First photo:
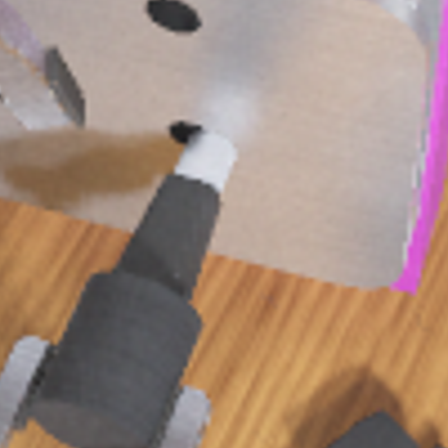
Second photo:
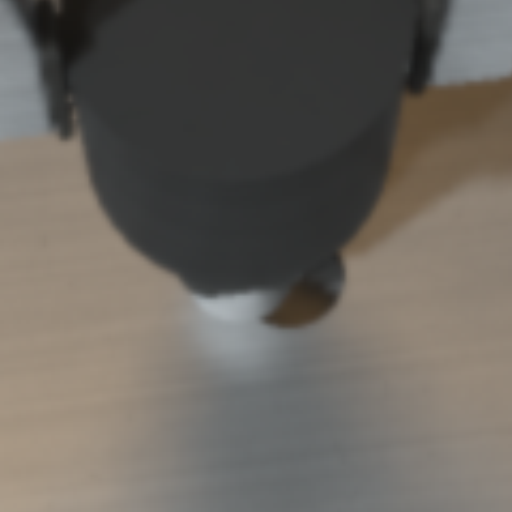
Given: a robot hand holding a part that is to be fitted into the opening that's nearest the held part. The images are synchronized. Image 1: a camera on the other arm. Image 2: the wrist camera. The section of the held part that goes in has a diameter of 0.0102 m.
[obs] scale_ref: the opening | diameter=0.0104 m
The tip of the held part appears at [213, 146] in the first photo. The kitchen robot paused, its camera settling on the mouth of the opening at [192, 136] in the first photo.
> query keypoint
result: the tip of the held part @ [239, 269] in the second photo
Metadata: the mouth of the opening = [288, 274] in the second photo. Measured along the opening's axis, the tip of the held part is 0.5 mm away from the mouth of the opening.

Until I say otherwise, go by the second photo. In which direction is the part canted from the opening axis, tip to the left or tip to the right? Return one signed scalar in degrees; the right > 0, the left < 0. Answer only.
-2
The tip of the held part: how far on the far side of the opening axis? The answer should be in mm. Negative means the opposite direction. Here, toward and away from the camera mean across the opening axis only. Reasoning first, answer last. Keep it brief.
The second photo: tip at [239, 269], opening at [288, 274]
The first photo: tip at [213, 146], opening at [192, 136]
Let g be the gap along the axis, d the offset away from the second photo's camera, and s the offset to the right in the second photo
s ≈ -4.5 mm
In the second photo it looks 0.8 mm out along the axis: 0.33 g + 0.94 d + 0.03 s = 0.8
In the first photo it looks 0.3 mm out along the axis: 0.88 g + 0.46 d + 0.11 s = 0.3
Solving: g = 0.5 mm, d = 0.8 mm
So: 0.8
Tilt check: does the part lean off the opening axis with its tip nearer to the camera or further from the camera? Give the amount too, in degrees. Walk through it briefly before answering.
If it were straight, the part would be seen about 19° from end-on
It's seen about 15° from end-on
Its rear end leans 19 - 15 = 4° nearer to the camera, so its tip points further from the camera
So: further, 4 degrees
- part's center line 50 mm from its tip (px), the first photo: [122, 357]
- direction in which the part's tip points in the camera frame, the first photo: [0.29, -0.76, 0.58]
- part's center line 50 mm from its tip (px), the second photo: [237, 89]
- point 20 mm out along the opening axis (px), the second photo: [283, 196]
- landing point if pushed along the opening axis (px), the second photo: [239, 271]
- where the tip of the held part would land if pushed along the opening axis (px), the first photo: [213, 144]
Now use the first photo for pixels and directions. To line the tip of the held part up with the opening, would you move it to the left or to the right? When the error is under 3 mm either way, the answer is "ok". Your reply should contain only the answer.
left
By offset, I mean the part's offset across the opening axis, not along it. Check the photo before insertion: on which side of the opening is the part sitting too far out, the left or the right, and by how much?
The right, 4.6 mm
